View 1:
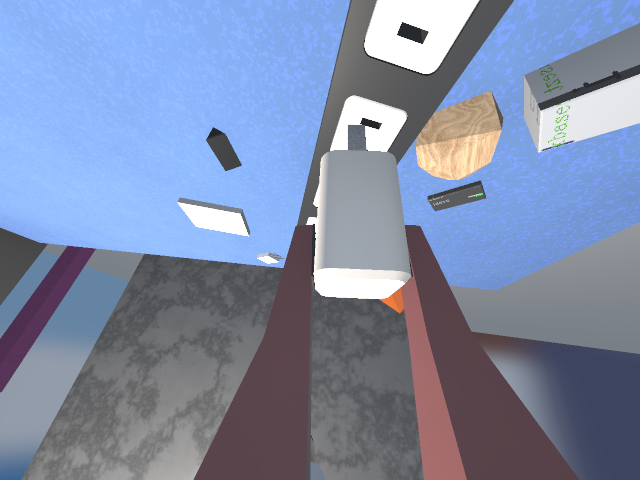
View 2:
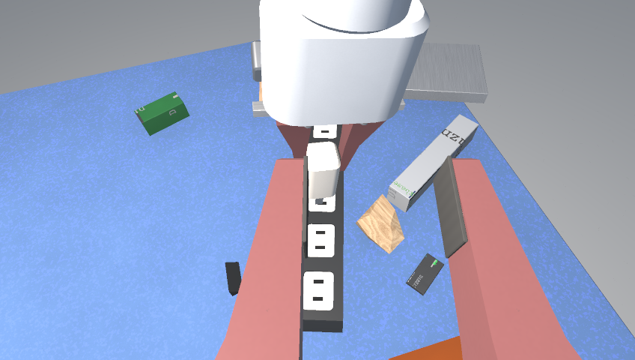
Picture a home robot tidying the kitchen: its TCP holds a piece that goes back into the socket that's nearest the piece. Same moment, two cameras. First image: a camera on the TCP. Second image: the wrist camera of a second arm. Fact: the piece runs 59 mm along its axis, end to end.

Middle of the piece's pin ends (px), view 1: [353, 140]
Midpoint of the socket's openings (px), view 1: [364, 137]
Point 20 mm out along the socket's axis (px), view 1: [361, 176]
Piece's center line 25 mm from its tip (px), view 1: [355, 191]
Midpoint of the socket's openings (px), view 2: [322, 196]
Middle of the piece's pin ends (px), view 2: [317, 197]
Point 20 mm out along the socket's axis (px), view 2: [321, 184]
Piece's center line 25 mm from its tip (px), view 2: [319, 180]
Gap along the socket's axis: 1.5 mm
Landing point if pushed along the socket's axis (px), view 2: [317, 198]
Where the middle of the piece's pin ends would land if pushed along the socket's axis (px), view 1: [354, 137]

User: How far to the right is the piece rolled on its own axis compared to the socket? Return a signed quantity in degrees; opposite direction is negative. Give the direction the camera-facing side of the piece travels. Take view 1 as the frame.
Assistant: -12

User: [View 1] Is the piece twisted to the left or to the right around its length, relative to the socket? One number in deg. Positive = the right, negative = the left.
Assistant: -12

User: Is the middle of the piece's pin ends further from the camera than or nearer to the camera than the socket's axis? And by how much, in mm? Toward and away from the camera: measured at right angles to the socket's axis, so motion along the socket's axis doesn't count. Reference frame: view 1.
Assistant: 0.2 mm further

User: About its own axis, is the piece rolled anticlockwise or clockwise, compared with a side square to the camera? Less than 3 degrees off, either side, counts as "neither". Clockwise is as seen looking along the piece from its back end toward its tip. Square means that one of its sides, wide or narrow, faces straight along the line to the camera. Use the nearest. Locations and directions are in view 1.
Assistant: Clockwise

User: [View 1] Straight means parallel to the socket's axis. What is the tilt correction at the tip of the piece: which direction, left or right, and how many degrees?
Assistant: Right, 6°

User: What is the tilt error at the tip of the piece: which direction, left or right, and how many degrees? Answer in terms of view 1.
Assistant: Left, 6°

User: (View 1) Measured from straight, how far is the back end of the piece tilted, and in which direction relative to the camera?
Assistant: 2°, away from the camera

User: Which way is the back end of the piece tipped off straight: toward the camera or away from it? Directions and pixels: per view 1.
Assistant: The back end is tipped away from the camera.

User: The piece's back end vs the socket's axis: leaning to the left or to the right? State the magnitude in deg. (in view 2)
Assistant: 6 degrees right

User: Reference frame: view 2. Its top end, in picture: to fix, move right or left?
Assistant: left
